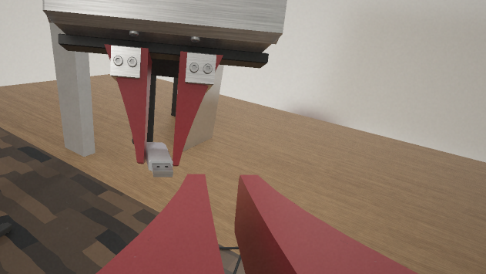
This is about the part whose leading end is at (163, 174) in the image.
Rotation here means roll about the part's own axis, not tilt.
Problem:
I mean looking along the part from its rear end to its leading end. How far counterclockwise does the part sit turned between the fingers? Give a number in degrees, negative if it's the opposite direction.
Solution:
0
